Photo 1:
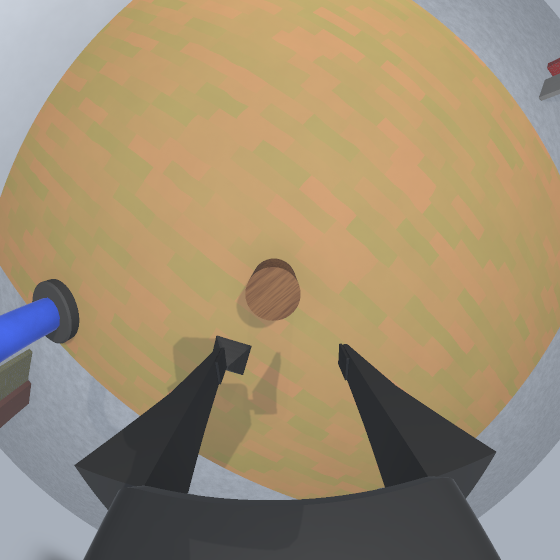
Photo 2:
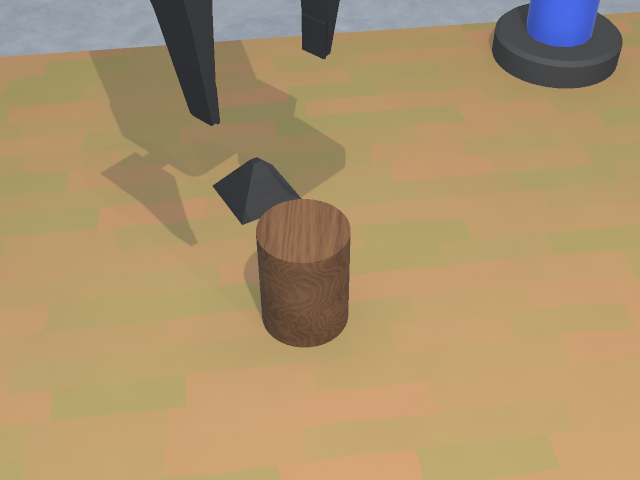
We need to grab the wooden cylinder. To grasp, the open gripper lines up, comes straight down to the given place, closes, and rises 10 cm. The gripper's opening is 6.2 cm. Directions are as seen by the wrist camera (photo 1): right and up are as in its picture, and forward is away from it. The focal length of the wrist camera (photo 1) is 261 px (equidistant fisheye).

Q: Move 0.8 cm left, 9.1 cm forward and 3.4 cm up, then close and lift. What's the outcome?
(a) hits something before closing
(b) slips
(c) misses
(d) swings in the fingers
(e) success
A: e

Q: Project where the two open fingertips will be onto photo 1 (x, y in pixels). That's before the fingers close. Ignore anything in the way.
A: (237, 289) and (307, 287)
